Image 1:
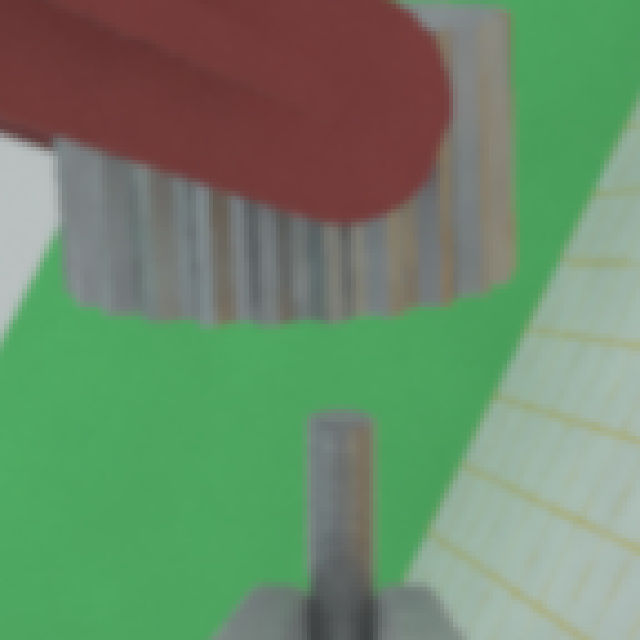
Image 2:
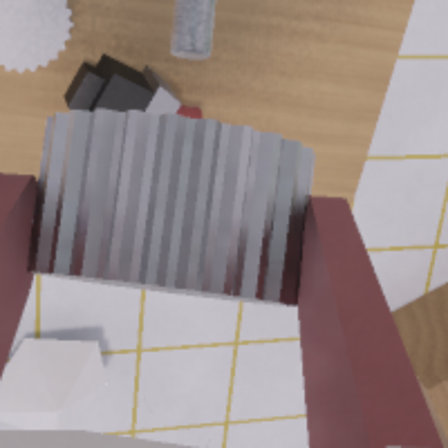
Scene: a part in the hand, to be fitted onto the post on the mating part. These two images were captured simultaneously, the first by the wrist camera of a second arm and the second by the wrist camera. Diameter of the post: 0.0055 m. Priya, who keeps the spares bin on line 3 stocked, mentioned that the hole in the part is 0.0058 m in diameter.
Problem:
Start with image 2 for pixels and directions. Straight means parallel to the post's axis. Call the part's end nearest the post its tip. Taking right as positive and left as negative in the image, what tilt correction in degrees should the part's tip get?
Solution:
-2°

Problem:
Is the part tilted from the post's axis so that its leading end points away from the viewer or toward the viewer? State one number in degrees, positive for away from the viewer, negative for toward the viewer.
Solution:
3

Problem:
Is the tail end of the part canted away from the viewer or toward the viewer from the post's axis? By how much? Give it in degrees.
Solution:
3° toward

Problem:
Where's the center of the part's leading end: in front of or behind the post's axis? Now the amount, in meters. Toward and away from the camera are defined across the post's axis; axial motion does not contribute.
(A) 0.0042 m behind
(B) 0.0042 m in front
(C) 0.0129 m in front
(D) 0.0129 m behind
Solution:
B

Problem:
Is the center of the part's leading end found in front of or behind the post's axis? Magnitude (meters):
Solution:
0.0042 m in front
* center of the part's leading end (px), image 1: [290, 275]
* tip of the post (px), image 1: [340, 415]
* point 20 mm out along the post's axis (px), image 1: [339, 166]
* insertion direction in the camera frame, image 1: [0.00, 0.98, 0.21]
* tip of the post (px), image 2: [190, 55]
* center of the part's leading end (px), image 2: [181, 139]
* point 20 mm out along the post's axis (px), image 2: [175, 204]
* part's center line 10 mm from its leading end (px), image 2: [171, 214]
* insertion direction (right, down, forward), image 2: [0.10, -1.00, 0.01]
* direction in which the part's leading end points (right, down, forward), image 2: [0.13, -0.99, 0.07]
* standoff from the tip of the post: 0.0117 m
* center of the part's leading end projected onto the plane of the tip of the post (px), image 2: [189, 49]
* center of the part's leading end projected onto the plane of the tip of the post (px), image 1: [292, 420]

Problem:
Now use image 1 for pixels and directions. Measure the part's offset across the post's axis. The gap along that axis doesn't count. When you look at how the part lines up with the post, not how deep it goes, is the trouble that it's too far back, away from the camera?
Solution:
No

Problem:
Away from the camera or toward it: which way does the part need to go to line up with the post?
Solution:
away
